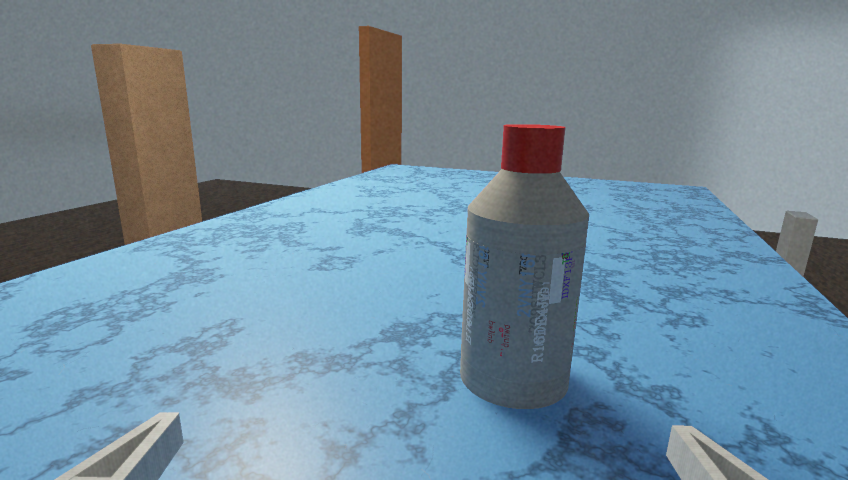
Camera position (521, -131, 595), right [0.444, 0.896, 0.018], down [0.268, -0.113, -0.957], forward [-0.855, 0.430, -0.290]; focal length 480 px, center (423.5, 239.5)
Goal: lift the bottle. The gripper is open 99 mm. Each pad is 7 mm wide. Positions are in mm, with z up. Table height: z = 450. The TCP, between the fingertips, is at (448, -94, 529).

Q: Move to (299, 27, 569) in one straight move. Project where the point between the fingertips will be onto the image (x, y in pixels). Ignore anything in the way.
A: (499, 144)

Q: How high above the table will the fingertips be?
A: 119 mm

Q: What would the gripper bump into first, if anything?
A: Nothing

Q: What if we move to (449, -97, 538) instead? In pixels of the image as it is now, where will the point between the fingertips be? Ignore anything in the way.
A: (412, 403)
